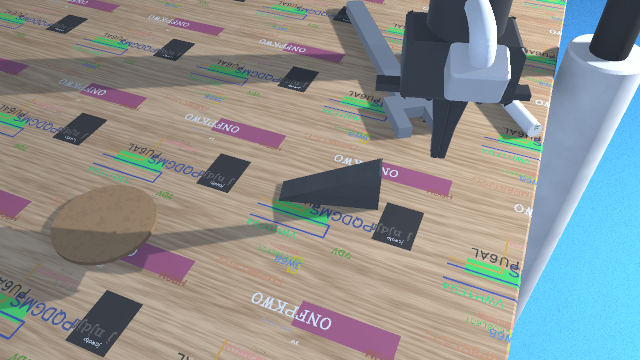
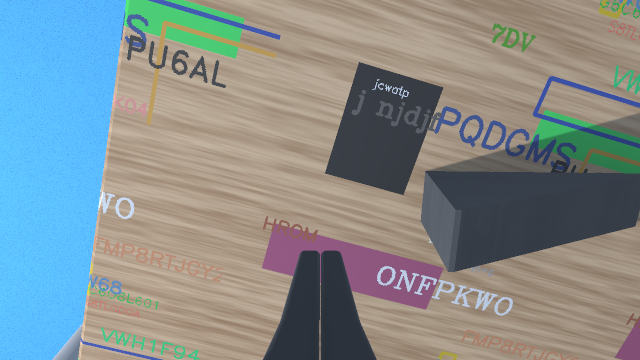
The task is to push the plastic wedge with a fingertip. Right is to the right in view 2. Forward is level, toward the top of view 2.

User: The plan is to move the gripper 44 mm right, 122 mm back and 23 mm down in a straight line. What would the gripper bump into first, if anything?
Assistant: Nothing
